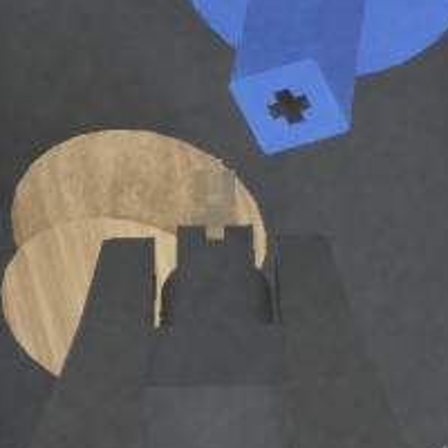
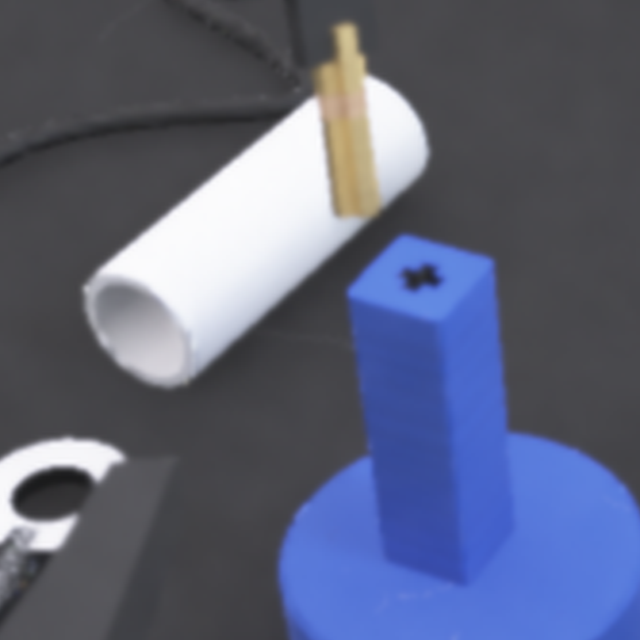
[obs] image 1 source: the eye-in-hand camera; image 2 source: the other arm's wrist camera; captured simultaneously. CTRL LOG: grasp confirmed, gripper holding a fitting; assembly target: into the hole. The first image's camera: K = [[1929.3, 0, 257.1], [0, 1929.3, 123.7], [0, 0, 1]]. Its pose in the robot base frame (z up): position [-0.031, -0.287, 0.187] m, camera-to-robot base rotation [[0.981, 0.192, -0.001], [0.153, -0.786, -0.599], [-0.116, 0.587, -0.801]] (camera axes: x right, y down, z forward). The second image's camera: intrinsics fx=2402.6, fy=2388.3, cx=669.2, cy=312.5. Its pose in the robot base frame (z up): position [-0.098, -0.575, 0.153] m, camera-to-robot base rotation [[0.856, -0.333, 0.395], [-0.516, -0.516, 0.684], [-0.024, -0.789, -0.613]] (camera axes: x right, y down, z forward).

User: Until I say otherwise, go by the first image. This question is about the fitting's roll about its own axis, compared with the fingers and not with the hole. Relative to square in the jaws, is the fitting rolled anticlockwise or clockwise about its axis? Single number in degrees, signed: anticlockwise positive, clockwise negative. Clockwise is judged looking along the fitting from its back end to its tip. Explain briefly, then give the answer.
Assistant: Across its tip, its midline runs from (193, 177) to (234, 176)
Square in the fingers, that would run from (193, 177) to (234, 176)
So it's rolled about 0°
=> 0

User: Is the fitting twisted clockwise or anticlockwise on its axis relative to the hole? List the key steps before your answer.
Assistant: Across its tip, its midline runs from (193, 177) to (234, 176)
Matched to the hole, that would run from (195, 184) to (233, 169)
So it's rolled about 23° clockwise
=> Clockwise

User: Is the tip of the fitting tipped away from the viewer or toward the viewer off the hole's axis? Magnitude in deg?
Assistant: Away, 15°

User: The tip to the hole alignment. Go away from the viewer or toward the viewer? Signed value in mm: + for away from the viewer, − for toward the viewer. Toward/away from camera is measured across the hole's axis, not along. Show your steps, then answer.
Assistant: The first image: tip at (214, 177), hole at (289, 106)
The second image: tip at (356, 211), hole at (420, 277)
Let g be the gap along the axis, d the offset away from the first image's camera, and s the offset to the right in the first image
s ≈ -6.3 mm
In the first image it looks 8.5 mm out along the axis: 0.59 g + 0.81 d + 0.02 s = 8.5
In the second image it looks 6.4 mm out along the axis: 0.8 g - 0.55 d + 0.23 s = 6.4
Solving: g = 11.4 mm, d = 2.3 mm
=> -2.3

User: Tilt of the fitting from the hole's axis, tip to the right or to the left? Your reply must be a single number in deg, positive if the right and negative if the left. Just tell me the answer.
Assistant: -6

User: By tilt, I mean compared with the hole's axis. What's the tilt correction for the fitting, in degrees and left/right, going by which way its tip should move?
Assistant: 6° right

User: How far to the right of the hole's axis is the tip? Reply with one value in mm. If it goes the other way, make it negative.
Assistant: -6.3

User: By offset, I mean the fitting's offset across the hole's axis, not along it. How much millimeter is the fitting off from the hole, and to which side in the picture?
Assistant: 6.3 mm to the left
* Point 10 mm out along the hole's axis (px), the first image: (279, 163)
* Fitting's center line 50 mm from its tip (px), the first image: (217, 429)
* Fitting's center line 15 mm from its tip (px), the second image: (335, 48)
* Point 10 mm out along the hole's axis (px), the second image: (410, 189)
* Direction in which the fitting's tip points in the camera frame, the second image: [0.07, 0.93, 0.37]
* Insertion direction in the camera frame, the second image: [0.02, 0.79, 0.61]
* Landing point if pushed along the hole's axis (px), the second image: (369, 313)
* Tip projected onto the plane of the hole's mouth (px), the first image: (228, 112)
